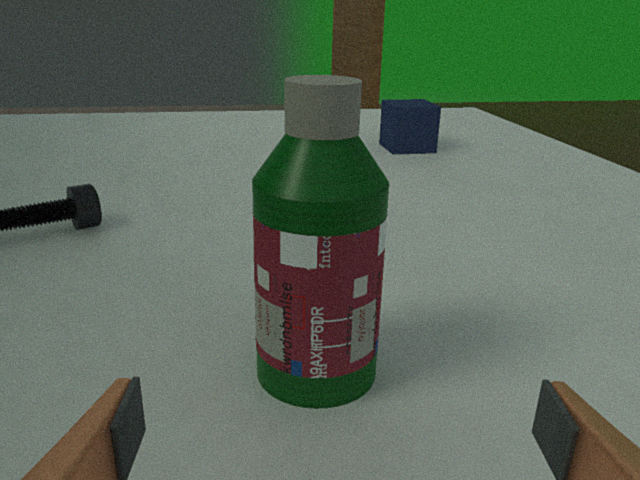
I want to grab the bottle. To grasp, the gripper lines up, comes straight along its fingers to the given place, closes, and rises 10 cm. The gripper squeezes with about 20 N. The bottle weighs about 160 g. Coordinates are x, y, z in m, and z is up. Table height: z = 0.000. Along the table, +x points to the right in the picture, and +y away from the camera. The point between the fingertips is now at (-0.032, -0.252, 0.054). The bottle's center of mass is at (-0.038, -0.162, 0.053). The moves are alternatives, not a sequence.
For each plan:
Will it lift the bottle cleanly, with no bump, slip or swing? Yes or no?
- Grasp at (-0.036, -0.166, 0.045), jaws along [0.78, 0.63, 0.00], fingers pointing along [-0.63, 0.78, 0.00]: Yes
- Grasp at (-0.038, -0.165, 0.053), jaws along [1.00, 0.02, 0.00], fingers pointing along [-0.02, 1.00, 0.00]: Yes
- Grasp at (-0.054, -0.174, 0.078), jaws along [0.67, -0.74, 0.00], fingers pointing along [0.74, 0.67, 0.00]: No
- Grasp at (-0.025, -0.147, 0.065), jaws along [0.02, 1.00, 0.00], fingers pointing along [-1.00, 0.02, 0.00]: No
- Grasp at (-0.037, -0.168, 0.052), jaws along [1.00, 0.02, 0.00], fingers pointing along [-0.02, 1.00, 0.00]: Yes
